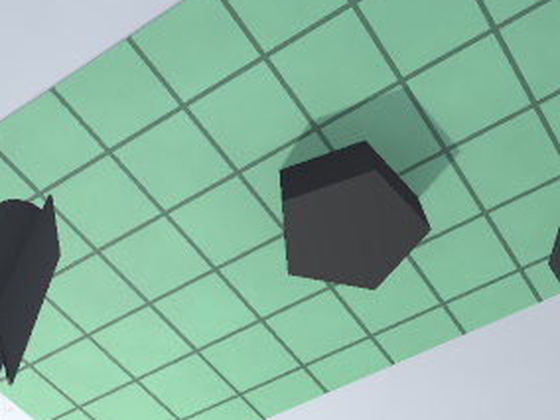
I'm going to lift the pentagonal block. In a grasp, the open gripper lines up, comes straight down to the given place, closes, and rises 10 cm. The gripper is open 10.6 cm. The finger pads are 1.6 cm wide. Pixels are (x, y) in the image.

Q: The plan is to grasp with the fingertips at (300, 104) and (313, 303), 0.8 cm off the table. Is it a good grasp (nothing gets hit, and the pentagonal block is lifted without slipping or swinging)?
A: Yes.
